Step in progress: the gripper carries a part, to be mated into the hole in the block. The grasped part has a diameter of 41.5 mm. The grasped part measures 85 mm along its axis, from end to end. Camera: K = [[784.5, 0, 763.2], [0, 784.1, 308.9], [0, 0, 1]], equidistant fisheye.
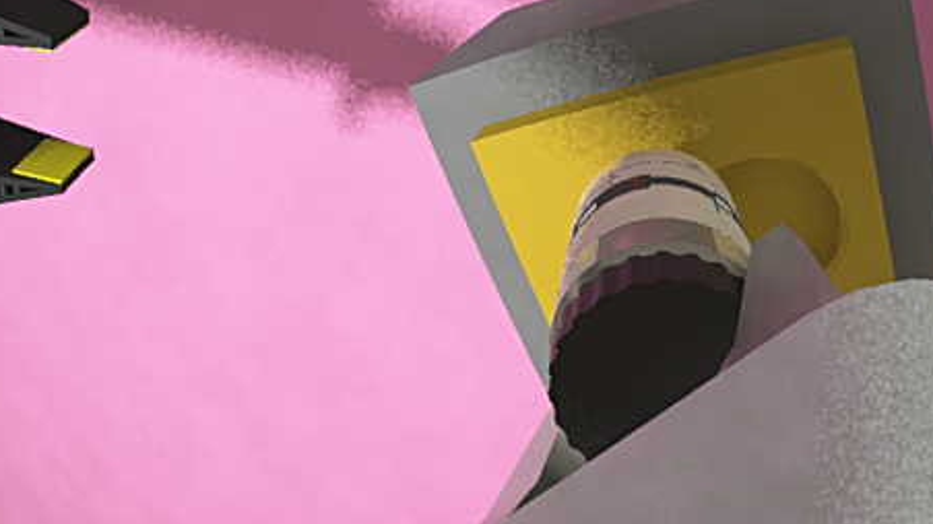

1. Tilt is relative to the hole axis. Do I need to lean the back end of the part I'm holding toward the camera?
No.
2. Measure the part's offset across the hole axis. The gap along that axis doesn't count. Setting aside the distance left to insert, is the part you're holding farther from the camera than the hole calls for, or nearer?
Nearer
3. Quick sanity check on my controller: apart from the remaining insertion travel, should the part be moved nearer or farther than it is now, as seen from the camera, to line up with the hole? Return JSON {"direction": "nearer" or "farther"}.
{"direction": "farther"}
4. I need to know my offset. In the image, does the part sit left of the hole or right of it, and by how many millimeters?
Left of it, 30.5 mm
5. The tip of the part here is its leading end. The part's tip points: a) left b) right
a
